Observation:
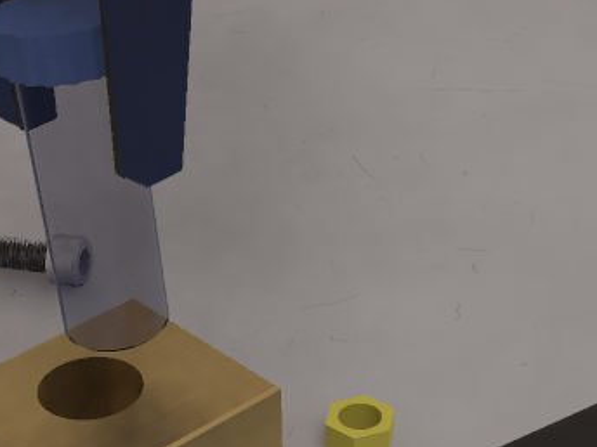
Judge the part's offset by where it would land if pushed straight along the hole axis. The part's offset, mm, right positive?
6 mm
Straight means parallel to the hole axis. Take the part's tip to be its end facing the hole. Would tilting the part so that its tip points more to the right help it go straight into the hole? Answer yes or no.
no
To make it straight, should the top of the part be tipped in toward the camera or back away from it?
It should be tipped 2.0 degrees in toward the camera.
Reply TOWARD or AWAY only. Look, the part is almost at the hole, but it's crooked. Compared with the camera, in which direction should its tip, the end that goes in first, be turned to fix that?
AWAY
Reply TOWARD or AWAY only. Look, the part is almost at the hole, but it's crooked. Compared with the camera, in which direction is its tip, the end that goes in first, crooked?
TOWARD
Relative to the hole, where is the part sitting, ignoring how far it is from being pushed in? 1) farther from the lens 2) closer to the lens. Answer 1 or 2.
1
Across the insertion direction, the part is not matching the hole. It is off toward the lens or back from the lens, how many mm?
Back from the lens, 2 mm.
